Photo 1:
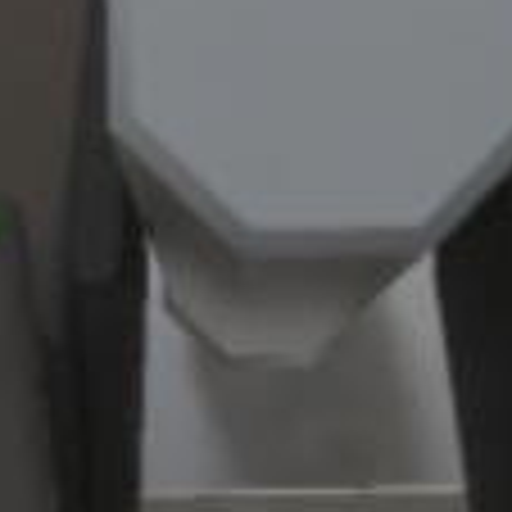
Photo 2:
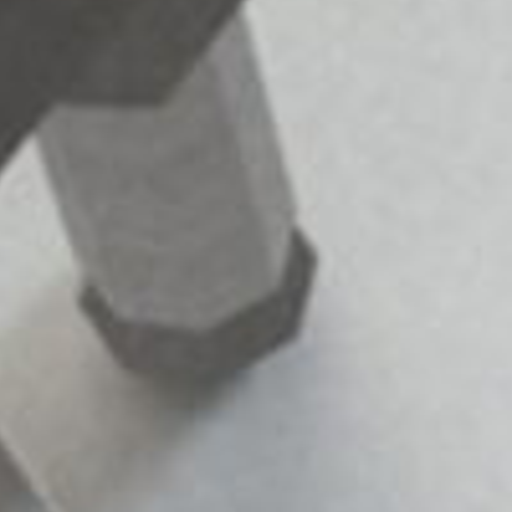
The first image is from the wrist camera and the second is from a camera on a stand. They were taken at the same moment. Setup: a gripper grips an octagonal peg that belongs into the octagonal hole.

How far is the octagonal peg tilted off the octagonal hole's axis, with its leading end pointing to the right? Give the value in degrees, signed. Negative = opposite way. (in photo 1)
0
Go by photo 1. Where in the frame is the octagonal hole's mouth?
(266, 262)
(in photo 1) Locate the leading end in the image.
(268, 255)
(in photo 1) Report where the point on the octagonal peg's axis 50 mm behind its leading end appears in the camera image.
(286, 191)
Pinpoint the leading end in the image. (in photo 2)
(187, 238)
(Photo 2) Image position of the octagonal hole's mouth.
(198, 278)
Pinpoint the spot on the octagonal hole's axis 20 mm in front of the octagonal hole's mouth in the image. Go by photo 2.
(162, 159)
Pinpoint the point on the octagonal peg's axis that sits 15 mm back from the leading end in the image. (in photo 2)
(160, 147)
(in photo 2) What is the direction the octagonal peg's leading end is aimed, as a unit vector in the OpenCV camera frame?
[0.03, 0.38, 0.92]
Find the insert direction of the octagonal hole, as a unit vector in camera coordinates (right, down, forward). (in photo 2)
[0.03, 0.38, 0.92]
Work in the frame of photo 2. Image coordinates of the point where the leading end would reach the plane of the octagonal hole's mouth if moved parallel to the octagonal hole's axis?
(199, 278)
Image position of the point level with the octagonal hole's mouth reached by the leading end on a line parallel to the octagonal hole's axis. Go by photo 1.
(266, 261)
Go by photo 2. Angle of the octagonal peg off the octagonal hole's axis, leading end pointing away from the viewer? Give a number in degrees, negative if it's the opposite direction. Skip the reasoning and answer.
0
